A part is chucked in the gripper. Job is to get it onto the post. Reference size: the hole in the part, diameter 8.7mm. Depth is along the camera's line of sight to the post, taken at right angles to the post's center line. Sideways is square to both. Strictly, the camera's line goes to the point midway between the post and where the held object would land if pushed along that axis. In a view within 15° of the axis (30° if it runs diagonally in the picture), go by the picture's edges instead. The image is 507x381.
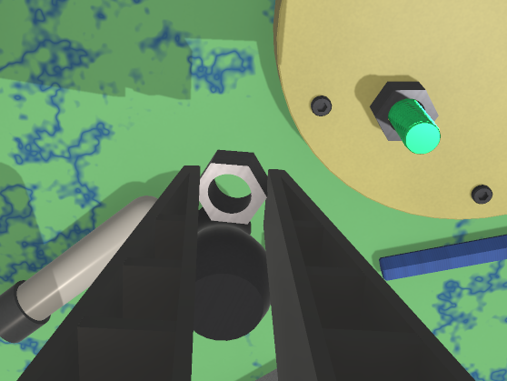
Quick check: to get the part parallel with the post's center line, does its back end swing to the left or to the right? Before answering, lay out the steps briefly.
Leading end at (235, 178)
10 mm back along its center line: (226, 201)
If it were straight, that would be at (237, 201)
The difference has a component of 9.8 px to the left
At about 5.13 px/mm, that's 9.8 / 5.13 = 1.9 mm
Its back end leans asin(1.9 / 10) = 11° that way, so its leading end points to the right
So: Right
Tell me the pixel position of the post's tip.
(422, 138)
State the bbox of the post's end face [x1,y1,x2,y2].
[404, 122, 440, 154]
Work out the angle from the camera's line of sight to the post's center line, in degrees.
28
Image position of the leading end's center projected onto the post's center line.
(439, 162)
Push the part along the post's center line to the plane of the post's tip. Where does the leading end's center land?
(234, 154)
